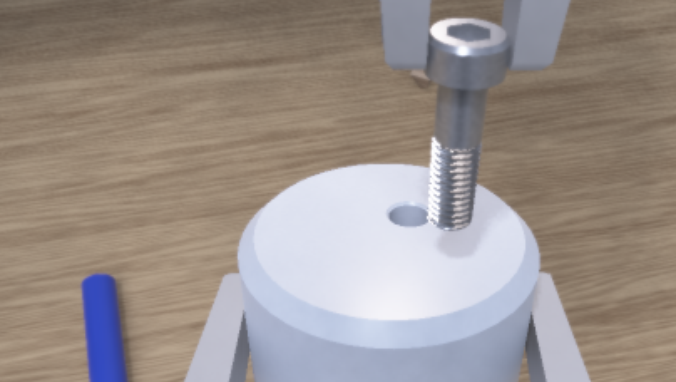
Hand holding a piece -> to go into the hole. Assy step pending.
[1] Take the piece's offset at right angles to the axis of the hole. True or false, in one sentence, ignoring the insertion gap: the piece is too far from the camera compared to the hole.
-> False, it is not too far from the camera.
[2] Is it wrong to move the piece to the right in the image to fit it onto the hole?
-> Yes
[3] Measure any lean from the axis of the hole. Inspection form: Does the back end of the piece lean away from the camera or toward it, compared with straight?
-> The back end leans 4° toward the camera.
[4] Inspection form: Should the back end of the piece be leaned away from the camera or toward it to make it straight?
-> The back end should be leaned 4° away from the camera.
